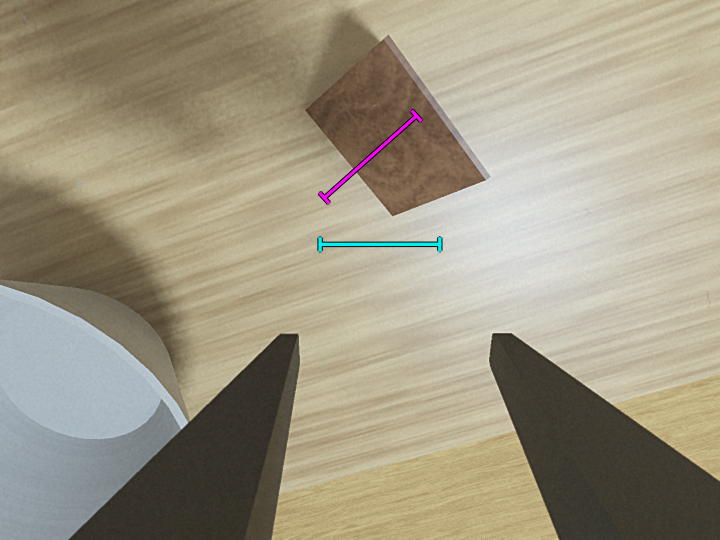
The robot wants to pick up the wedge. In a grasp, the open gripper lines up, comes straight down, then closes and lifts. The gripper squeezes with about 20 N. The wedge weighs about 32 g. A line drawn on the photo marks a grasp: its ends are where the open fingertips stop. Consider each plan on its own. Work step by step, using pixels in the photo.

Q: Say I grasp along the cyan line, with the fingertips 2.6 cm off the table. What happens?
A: Open fingertips: (320, 244) and (439, 244)
Way in: clear.
Between the pads: nothing. They close 1.6 cm to the side of it.
Answer: The fingers miss it, and close on air.

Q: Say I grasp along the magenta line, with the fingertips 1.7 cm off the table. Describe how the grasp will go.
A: Open fingertips: (324, 197) and (416, 115)
Way in: a finger hits the wedge at (443, 124).
Answer: A finger hits the wedge on the way in.
